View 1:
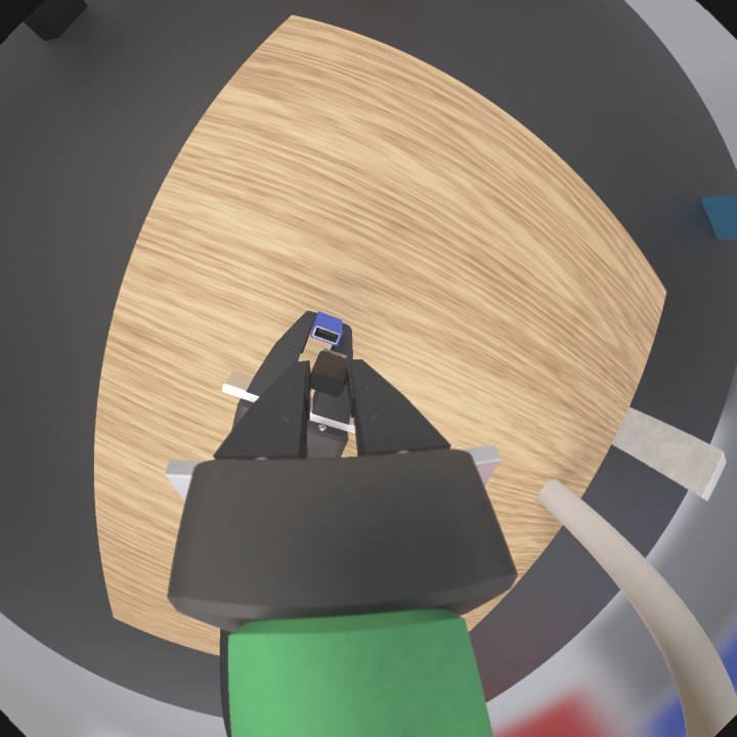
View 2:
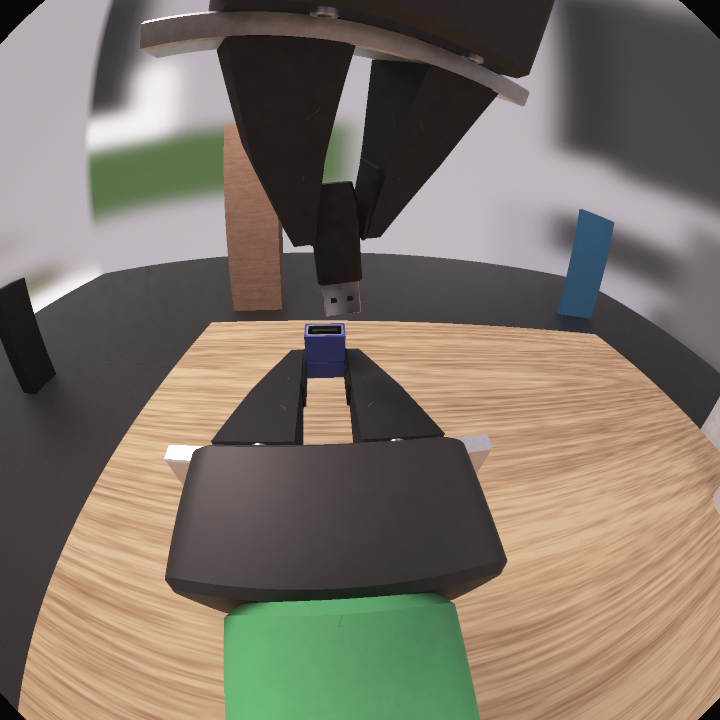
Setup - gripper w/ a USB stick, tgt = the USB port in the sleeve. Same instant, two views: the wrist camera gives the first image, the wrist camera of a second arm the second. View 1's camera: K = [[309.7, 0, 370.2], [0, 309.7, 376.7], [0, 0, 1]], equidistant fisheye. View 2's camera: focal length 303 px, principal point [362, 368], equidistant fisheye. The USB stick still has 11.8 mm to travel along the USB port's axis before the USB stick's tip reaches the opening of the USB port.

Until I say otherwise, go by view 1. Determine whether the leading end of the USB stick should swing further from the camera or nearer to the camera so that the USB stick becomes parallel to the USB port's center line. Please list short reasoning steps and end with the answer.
If it were straight, the USB stick would be seen about 25° from end-on
It's seen about 15° from end-on
Its back end leans 25 - 15 = 10° nearer to the camera, so its leading end points further from the camera
Final answer: Nearer

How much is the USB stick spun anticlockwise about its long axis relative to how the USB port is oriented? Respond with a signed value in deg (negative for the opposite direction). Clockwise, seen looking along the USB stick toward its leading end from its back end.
3

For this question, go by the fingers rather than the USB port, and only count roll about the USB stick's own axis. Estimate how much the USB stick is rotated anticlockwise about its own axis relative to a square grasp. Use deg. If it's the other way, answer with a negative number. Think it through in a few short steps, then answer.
Across its leading end, its midline runs from [322, 352] to [345, 359]
Square in the fingers, that would run from [321, 355] to [345, 355]
So it's rolled about 19° clockwise
Final answer: -19

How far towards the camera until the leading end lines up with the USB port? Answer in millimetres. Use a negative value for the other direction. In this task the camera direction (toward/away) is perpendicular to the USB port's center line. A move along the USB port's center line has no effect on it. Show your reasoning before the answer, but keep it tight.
View 1: leading end at [333, 355], USB port at [326, 335]
View 2: leading end at [342, 311], USB port at [324, 329]
Let g be the gap along the axis, d the offset away from view 1's camera, and s the offset to the right in view 1
s ≈ 4.5 mm
In view 1 it looks 9.9 mm out along the axis: 0.36 g + 0.93 d - 0.04 s = 9.9
In view 2 it looks 6.2 mm out along the axis: 0.77 g - 0.61 d + 0.19 s = 6.2
Solving: g = 11.9 mm, d = 6.2 mm
Final answer: 6.2
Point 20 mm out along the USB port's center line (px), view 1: [324, 350]
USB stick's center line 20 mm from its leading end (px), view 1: [330, 367]
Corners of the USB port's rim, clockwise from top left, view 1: [316, 326], [339, 335], [335, 343], [313, 335]
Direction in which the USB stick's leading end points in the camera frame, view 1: [-0.05, -0.32, 0.95]
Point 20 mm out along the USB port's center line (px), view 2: [324, 284]
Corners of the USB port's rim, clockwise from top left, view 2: [308, 325], [341, 325], [341, 333], [307, 334]
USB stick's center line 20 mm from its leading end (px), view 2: [337, 255]
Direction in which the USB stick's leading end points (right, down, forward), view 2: [0.05, 0.78, 0.63]
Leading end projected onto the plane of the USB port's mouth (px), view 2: [341, 337]
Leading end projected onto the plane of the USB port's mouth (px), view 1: [334, 346]

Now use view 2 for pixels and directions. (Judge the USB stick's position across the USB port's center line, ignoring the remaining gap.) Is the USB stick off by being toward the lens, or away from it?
Toward the lens, 4.3 mm.

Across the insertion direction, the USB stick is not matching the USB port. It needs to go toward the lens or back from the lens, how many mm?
Back from the lens, 4.3 mm.
